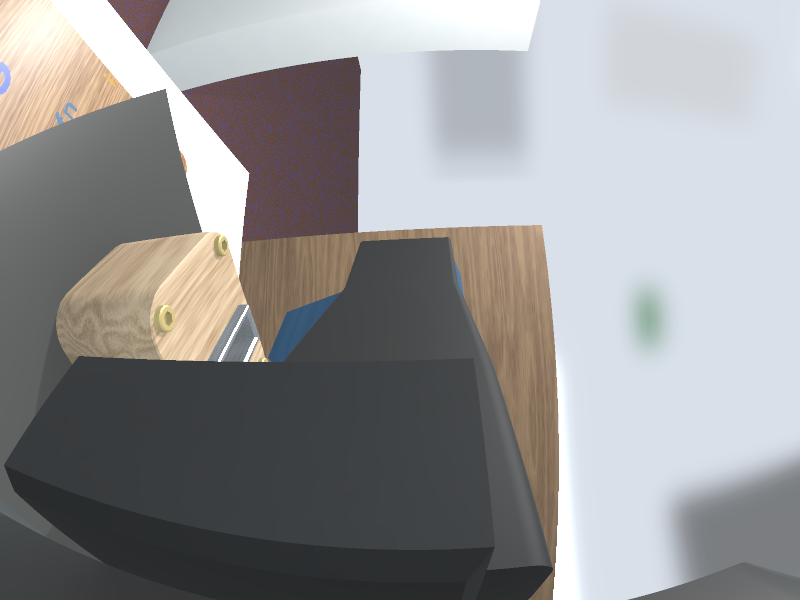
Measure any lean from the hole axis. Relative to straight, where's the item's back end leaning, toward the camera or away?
It's leaning toward the camera.
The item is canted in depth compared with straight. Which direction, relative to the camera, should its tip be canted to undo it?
Toward the camera
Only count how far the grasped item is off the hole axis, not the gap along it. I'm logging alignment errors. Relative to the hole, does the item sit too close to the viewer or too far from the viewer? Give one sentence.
It sits too far from the viewer.
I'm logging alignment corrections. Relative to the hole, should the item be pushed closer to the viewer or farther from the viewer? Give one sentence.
It should be pushed closer to the viewer.
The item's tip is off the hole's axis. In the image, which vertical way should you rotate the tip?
Up
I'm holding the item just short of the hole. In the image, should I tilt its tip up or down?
Up
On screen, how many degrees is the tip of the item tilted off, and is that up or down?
15°, down
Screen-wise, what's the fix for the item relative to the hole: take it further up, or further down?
Take it further down on the screen.
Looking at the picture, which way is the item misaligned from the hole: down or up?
Up
